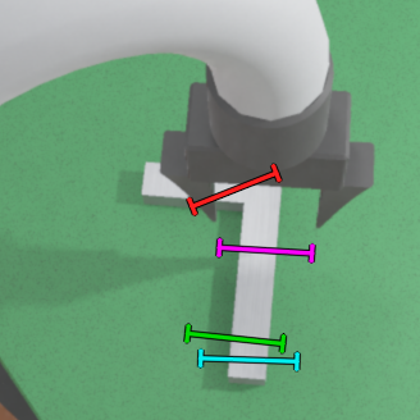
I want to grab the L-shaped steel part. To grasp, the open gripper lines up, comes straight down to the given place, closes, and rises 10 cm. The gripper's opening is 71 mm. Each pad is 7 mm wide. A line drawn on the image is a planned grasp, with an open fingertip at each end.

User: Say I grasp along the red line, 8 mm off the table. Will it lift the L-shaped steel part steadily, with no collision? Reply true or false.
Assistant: false
